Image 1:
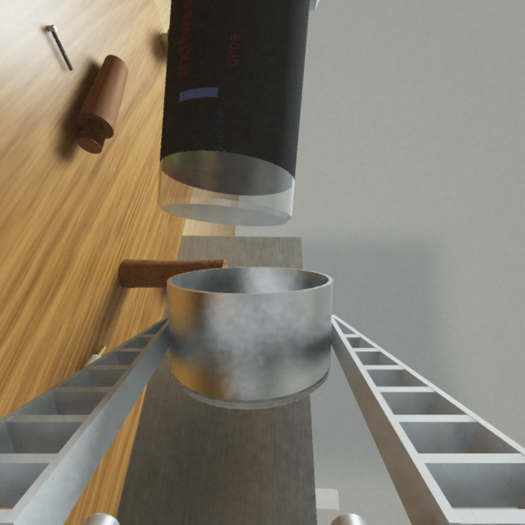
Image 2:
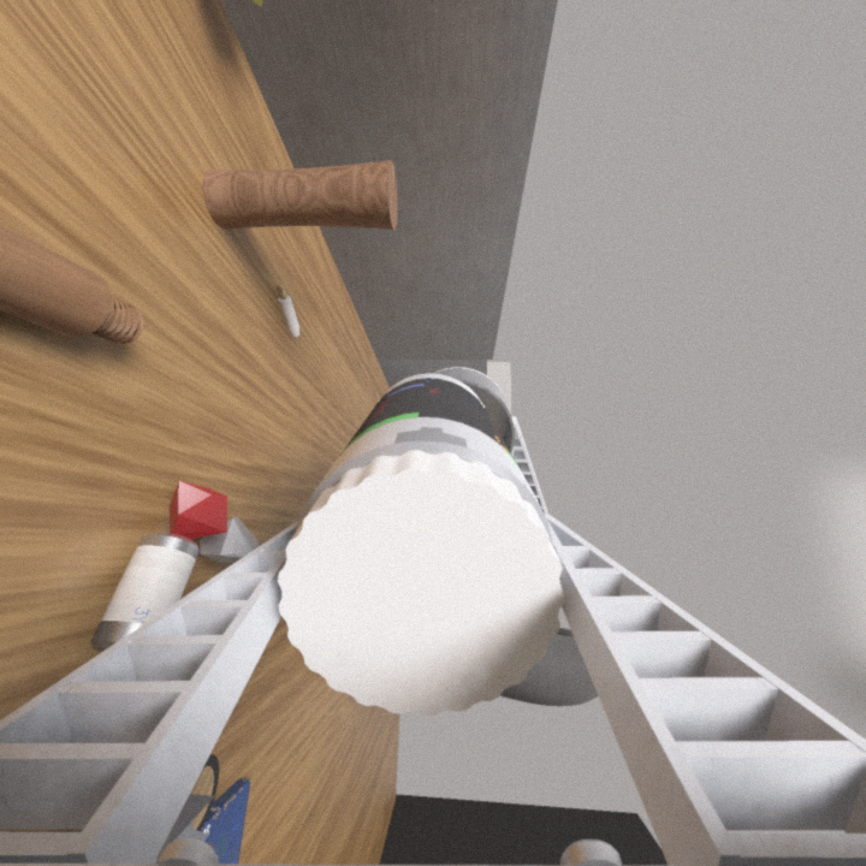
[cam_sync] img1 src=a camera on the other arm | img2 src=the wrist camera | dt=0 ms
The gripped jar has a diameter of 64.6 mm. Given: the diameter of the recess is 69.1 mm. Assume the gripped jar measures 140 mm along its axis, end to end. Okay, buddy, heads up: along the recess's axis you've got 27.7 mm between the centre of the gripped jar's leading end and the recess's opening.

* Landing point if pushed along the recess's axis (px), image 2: x=434, y=417
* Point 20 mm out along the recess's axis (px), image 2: x=454, y=449

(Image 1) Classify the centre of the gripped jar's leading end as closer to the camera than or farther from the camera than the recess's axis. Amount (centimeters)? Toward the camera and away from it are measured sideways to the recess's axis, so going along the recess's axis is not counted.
Farther, 1.4 cm

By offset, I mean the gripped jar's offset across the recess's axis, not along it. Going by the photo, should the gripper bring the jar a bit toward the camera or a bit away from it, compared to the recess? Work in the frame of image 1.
A bit toward the camera, 14 mm.

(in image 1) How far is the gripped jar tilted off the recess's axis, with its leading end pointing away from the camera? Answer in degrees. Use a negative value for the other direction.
-4

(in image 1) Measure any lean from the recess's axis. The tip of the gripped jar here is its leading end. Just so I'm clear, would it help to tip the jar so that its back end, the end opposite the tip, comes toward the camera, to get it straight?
Yes
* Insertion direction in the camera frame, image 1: [0.00, 0.99, 0.10]
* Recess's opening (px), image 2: x=455, y=437
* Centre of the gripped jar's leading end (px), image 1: x=226, y=217
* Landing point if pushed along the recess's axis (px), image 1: x=227, y=272
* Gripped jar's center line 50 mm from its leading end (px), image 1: x=234, y=116
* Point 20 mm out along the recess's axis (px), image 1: x=250, y=232
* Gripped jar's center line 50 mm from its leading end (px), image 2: x=428, y=463

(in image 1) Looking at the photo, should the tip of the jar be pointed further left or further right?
It should be pointed further right.

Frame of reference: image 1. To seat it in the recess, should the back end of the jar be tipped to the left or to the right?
left
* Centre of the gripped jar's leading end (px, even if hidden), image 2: x=429, y=432
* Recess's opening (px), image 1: x=251, y=276
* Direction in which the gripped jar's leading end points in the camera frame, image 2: [0.01, -0.26, 0.96]
